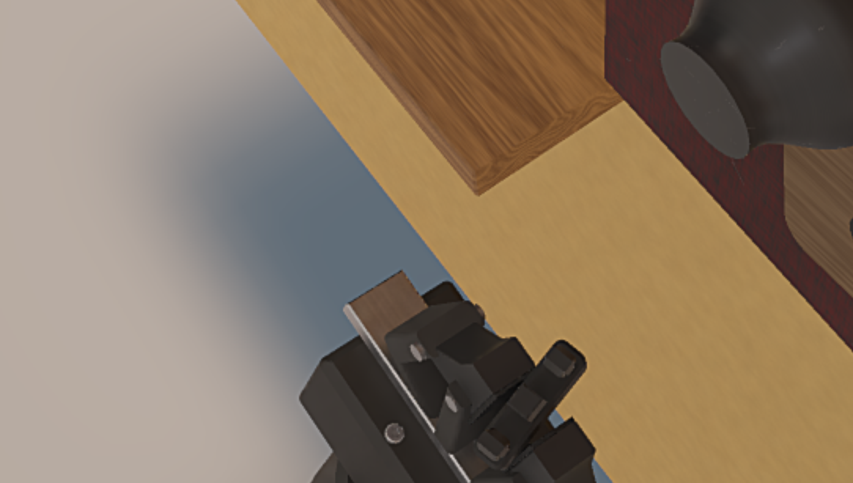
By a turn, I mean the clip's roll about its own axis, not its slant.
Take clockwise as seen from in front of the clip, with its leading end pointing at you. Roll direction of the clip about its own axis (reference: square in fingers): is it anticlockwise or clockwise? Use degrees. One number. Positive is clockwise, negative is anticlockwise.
-16

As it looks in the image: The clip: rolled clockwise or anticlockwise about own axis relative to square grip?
anticlockwise

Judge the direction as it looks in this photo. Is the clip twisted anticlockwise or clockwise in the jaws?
anticlockwise
